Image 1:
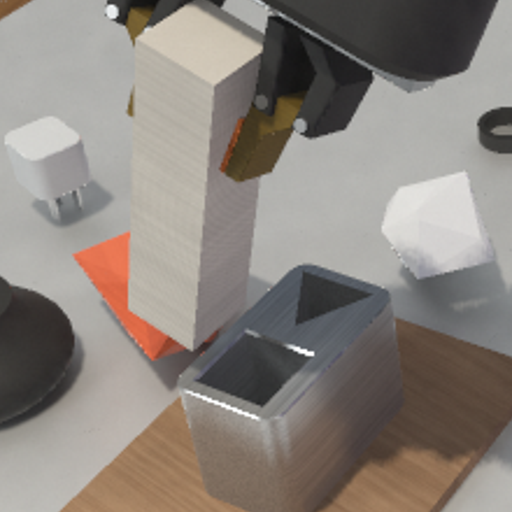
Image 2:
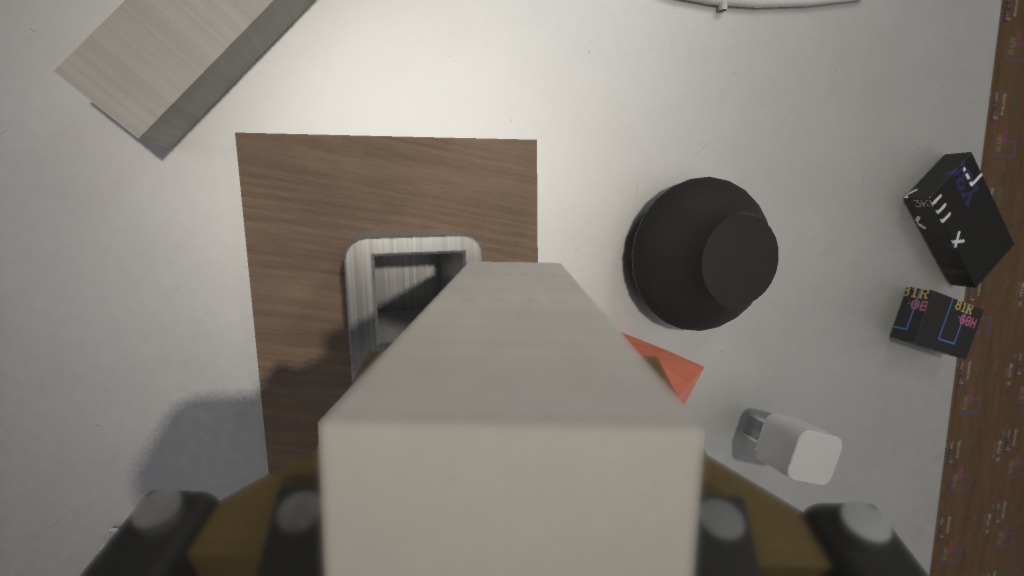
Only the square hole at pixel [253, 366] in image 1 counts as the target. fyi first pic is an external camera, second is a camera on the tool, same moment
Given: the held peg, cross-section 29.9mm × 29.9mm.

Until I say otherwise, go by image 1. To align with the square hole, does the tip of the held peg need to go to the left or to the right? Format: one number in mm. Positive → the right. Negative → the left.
18.7
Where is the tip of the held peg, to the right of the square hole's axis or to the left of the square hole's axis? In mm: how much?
left, 18.7 mm
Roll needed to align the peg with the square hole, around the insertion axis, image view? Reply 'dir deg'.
ccw 2
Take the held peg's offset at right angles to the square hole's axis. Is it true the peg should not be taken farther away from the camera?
Yes
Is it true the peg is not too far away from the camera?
No
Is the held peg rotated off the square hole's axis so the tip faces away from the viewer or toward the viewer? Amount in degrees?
away, 12 degrees
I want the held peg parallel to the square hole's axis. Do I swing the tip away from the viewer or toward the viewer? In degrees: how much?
toward, 12 degrees
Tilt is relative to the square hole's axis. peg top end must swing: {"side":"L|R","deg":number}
{"side":"L","deg":11}
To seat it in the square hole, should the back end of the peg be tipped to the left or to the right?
left
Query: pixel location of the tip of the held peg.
[187, 307]
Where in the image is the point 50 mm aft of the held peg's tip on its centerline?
[194, 213]
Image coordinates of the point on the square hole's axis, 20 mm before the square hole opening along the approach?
[245, 325]
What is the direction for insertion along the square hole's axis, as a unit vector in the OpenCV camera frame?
[0.01, 0.77, 0.64]
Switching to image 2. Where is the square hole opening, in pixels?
[421, 298]
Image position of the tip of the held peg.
[514, 306]
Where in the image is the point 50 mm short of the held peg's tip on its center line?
[513, 346]
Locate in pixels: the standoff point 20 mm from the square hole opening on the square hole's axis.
[428, 308]
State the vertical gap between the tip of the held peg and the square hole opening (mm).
16.8 mm
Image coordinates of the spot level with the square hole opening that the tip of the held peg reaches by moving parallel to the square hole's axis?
[501, 298]
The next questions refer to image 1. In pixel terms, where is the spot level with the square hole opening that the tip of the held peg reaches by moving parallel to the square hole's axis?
[195, 340]
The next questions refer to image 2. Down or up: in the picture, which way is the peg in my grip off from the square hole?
down
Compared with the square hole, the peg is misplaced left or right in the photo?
Right
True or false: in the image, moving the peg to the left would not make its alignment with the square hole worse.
True
